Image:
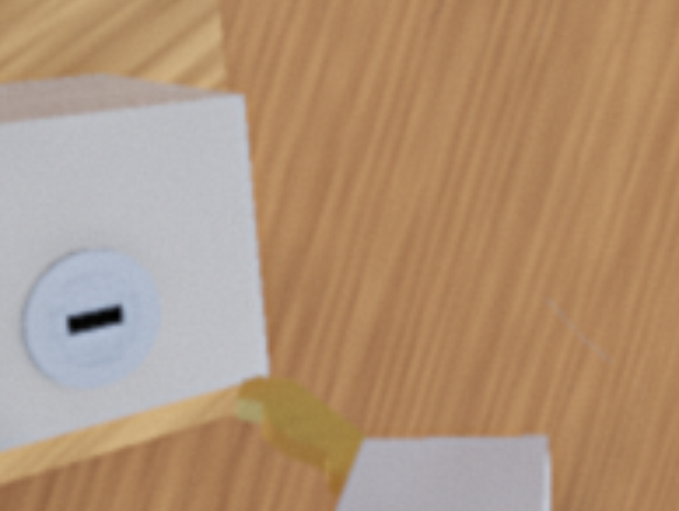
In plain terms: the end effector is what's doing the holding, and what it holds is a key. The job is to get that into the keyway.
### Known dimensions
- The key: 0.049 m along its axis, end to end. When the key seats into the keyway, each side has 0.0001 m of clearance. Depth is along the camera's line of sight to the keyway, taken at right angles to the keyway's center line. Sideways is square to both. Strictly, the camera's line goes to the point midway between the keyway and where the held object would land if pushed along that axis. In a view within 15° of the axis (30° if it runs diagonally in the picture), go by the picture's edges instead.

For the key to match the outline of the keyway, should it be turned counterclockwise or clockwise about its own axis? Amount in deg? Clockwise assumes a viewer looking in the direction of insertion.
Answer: 0°

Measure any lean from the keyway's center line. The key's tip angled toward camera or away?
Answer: toward

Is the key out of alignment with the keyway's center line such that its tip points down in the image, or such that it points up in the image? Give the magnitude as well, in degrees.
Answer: up, 11°

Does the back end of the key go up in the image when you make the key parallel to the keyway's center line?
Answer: yes
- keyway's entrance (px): (95, 319)
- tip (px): (250, 387)
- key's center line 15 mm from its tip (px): (325, 447)
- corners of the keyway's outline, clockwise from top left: (65, 316), (122, 303), (124, 323), (68, 336)
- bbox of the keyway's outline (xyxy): [65, 303, 124, 336]
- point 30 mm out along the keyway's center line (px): (205, 366)
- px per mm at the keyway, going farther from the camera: 6.5
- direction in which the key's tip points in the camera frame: [-0.71, -0.42, 0.57]
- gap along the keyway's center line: 42.0 mm
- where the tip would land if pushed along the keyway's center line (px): (89, 318)
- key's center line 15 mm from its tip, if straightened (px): (322, 418)
